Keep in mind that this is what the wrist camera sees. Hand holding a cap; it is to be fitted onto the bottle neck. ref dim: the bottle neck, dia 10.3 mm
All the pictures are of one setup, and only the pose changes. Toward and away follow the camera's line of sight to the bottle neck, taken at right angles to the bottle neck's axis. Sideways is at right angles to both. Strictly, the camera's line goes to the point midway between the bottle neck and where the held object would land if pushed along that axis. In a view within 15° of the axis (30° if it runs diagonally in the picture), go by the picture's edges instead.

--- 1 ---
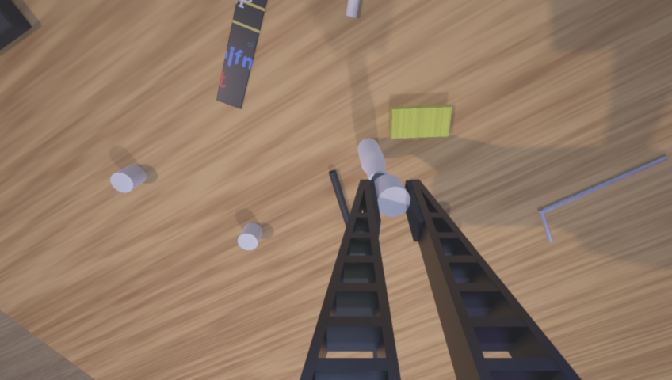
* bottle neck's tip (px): [379, 180]
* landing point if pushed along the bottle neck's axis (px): [384, 180]
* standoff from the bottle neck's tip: 9 mm

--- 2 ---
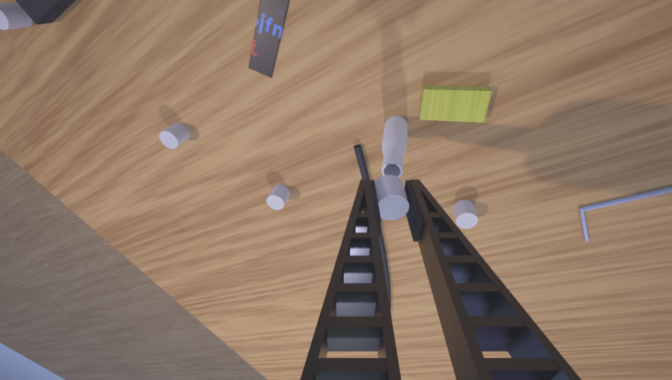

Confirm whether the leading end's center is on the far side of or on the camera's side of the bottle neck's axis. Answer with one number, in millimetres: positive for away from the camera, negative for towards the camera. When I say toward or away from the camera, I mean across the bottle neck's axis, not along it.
1

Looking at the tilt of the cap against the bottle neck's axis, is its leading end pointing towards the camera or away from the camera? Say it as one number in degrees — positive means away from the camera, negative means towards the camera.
-2
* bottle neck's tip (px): [391, 171]
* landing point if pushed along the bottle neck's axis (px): [389, 173]
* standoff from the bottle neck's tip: 12 mm

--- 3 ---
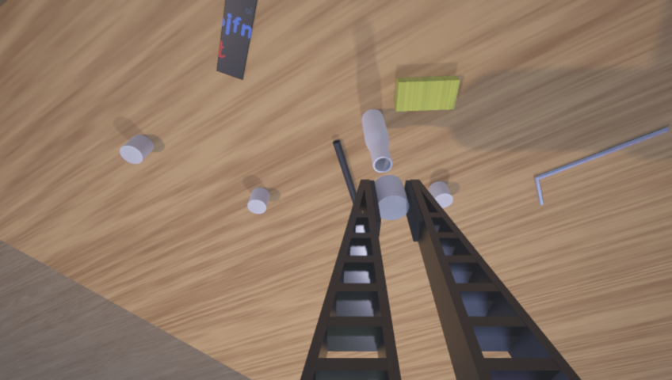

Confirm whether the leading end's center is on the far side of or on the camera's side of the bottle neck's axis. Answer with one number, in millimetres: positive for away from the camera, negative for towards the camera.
0

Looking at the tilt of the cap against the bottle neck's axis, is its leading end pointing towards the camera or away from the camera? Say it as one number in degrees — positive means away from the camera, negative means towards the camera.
0
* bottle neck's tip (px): [382, 164]
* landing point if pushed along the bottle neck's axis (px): [382, 164]
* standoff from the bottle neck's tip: 19 mm
